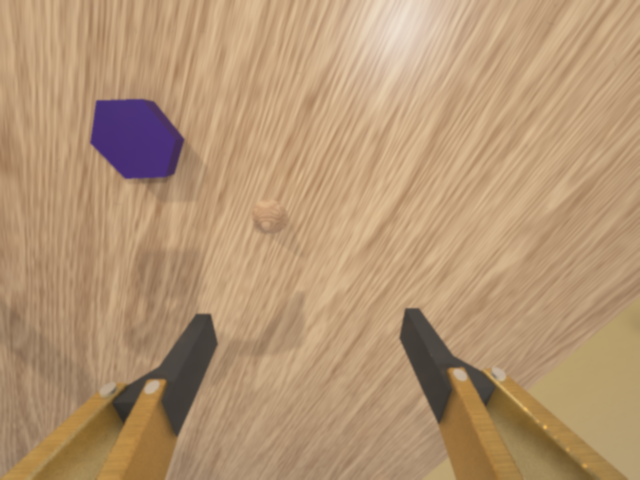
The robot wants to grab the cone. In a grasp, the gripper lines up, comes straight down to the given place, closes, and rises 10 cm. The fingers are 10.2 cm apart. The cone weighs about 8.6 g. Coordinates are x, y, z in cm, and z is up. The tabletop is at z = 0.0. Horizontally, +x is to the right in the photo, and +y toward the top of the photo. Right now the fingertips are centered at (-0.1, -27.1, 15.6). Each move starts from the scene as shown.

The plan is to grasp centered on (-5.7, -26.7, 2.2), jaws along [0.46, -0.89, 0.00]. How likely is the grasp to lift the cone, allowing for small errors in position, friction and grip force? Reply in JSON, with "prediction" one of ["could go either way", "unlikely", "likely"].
{"prediction": "could go either way"}

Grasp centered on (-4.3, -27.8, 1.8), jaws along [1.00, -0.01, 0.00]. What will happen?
It slips out as the fingers close.

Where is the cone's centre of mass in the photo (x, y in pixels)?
(269, 219)
